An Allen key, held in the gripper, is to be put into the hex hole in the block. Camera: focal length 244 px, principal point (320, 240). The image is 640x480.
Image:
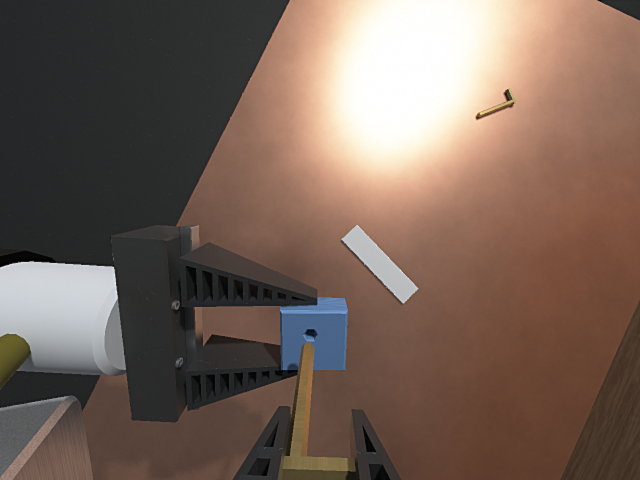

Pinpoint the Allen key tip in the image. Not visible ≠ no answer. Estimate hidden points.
(308, 346)

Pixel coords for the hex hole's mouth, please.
(310, 335)

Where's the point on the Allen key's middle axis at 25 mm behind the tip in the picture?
(303, 393)

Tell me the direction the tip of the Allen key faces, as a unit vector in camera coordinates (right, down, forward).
[0.03, -0.30, 0.95]

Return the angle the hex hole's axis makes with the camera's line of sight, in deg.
34

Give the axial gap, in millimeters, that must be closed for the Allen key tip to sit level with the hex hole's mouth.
11.2 mm

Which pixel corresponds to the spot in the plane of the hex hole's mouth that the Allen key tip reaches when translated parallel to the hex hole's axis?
(308, 333)

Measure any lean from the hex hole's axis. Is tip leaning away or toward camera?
toward

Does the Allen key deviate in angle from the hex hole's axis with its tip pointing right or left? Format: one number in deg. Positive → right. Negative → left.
2

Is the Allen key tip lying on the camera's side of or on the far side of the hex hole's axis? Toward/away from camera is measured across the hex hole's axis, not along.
Camera's side

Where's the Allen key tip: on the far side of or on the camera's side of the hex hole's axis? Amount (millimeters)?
1.3 mm to the camera's side

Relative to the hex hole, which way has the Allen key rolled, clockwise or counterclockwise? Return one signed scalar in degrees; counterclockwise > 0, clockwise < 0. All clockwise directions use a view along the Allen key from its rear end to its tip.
1
